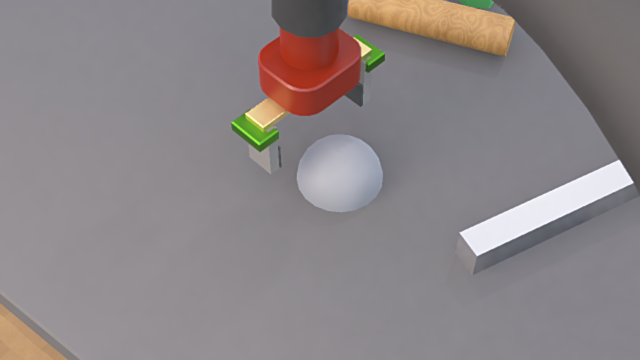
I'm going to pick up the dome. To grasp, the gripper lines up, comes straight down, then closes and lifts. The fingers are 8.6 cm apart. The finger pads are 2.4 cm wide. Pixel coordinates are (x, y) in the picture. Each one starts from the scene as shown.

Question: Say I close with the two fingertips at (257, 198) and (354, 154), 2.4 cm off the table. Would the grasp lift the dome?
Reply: No.

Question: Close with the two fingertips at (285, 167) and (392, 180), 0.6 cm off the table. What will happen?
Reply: It's held firmly, and lifts cleanly.

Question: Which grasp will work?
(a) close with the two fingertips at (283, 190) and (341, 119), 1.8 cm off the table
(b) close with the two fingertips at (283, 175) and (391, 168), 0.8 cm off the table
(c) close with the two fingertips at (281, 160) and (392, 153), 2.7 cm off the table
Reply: (b)
